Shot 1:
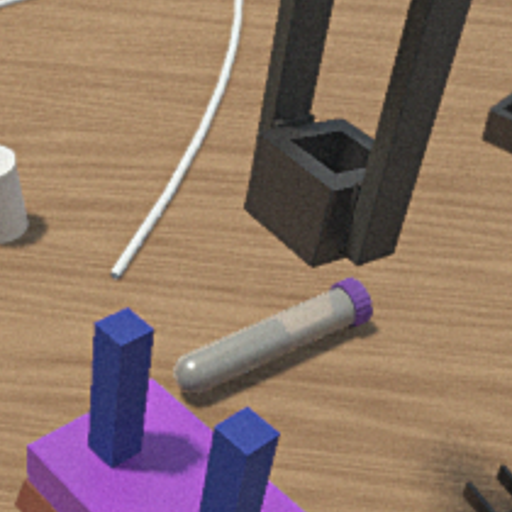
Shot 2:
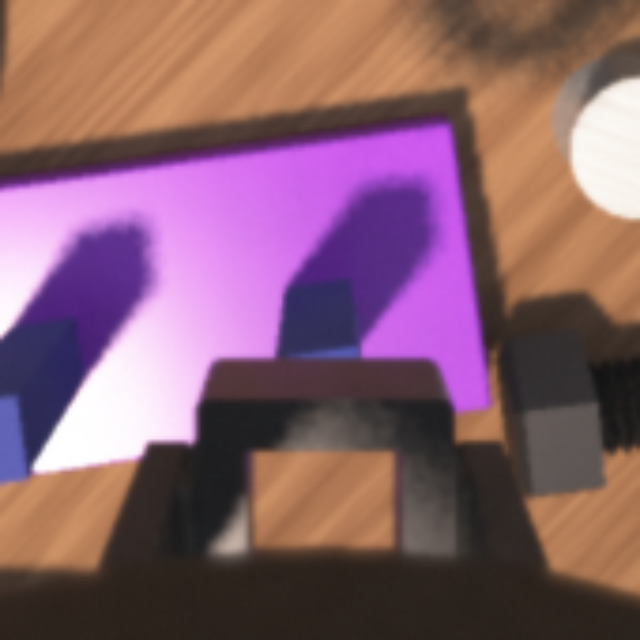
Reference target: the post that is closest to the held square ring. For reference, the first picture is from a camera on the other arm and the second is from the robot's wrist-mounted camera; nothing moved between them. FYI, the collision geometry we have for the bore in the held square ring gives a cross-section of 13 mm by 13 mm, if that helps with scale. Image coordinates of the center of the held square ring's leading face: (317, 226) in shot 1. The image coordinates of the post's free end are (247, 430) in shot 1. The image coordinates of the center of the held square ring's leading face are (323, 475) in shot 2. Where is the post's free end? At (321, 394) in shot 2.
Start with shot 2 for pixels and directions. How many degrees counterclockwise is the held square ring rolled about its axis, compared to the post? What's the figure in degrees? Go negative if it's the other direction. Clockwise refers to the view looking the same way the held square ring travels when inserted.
-8

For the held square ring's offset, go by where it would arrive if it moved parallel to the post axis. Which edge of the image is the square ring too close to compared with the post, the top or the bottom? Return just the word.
top

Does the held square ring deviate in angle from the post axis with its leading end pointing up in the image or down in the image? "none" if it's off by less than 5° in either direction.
none
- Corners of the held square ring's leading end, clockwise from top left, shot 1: (240, 208), (323, 189), (395, 244), (311, 269)
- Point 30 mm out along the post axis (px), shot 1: (268, 330)
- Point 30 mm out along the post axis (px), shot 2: (320, 468)
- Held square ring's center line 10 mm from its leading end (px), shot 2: (324, 508)
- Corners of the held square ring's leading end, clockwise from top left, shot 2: (208, 357), (439, 357), (440, 594), (206, 594)
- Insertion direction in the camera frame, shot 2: [-0.01, 0.03, 1.00]
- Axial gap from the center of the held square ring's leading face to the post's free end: 54.1 mm
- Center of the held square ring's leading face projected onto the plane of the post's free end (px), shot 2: (324, 339)
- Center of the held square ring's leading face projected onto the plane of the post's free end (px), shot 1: (272, 420)
